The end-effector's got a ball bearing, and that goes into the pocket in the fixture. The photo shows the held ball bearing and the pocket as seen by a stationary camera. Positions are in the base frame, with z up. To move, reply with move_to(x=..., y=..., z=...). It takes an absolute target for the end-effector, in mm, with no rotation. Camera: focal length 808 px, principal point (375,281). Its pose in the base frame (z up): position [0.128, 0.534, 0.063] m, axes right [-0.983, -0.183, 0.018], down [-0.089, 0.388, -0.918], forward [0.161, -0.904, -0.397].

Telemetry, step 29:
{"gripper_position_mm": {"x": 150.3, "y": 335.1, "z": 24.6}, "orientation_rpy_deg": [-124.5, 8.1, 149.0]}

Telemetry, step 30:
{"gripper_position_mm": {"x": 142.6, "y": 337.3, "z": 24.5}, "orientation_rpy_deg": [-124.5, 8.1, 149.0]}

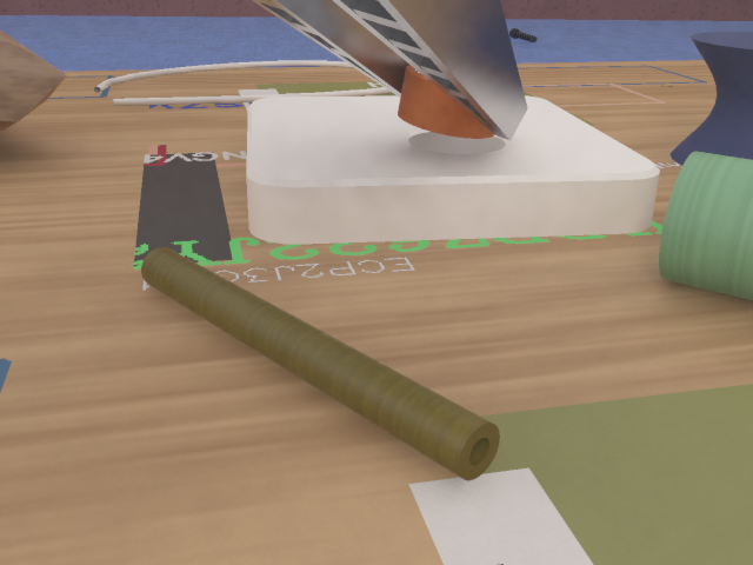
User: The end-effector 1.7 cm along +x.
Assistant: move_to(x=159.6, y=337.3, z=24.5)
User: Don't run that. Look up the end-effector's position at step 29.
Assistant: {"x": 150.3, "y": 335.1, "z": 24.6}
